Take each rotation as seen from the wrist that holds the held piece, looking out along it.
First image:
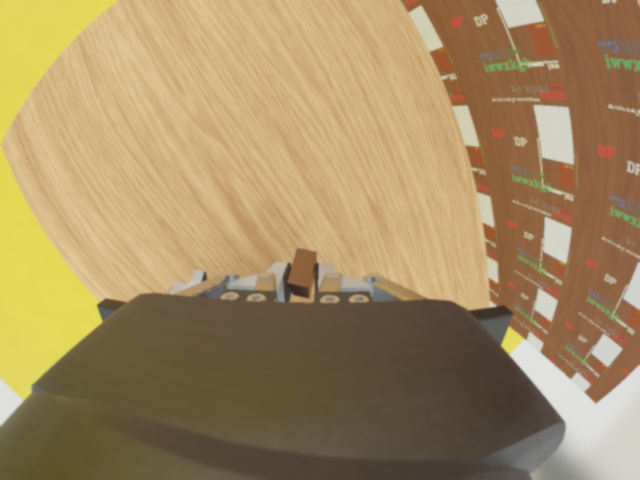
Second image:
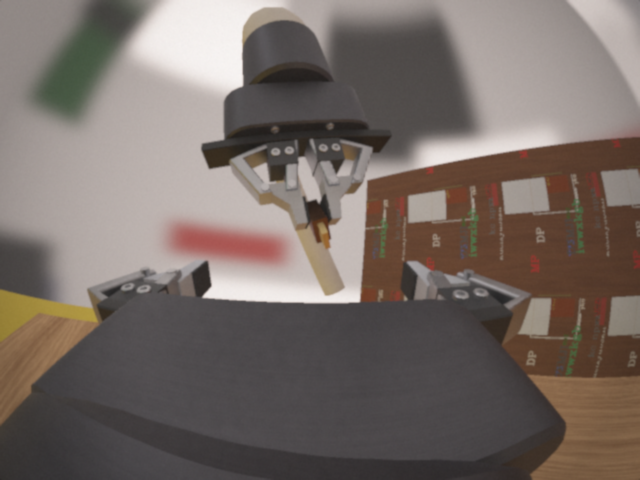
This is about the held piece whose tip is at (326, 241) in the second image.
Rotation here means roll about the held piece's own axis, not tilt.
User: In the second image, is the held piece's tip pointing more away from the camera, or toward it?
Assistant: Toward
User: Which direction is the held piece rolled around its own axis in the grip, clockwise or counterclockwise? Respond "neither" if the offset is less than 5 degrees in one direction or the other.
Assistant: Clockwise
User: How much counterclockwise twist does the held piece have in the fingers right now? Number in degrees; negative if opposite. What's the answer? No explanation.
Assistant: -12
